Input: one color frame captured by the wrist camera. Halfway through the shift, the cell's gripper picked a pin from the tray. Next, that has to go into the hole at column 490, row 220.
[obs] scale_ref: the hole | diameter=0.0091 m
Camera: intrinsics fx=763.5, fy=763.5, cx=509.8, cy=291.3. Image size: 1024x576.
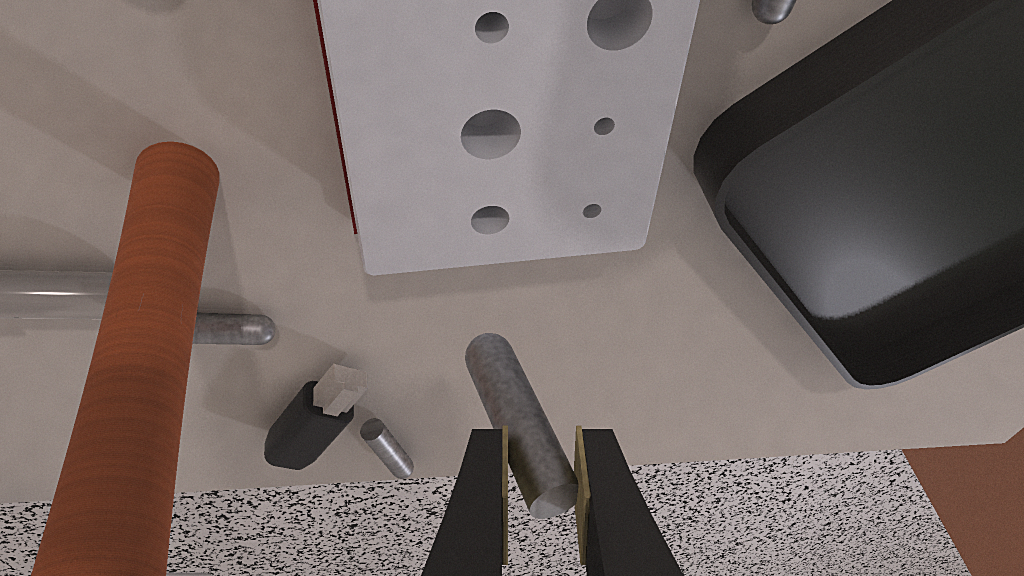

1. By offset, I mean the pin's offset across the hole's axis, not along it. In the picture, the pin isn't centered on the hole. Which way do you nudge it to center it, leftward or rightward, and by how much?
Rightward, 6.3 mm
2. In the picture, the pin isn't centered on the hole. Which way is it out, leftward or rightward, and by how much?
Leftward, 6.3 mm
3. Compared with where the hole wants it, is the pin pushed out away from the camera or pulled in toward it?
Pulled in
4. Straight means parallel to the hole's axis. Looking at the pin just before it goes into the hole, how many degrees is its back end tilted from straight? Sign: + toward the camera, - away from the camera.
+3°
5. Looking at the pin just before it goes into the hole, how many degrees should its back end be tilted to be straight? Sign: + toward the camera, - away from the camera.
-3°
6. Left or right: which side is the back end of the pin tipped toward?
Right
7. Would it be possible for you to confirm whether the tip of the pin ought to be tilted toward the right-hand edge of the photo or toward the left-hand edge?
It ought to be tilted toward the right-hand edge.
